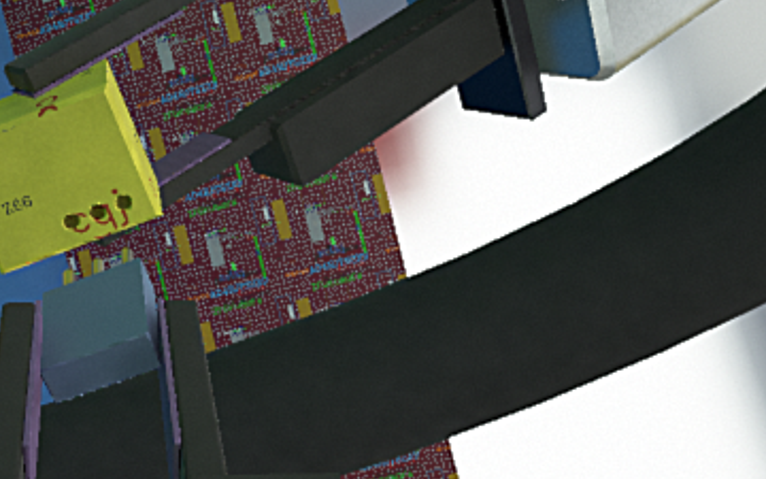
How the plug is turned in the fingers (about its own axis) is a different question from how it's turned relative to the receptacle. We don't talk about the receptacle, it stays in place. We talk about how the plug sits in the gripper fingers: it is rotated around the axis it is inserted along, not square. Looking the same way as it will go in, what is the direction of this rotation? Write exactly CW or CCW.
CCW
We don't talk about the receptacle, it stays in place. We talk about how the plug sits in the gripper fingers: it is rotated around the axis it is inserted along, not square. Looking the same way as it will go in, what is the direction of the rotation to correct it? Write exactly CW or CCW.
CW
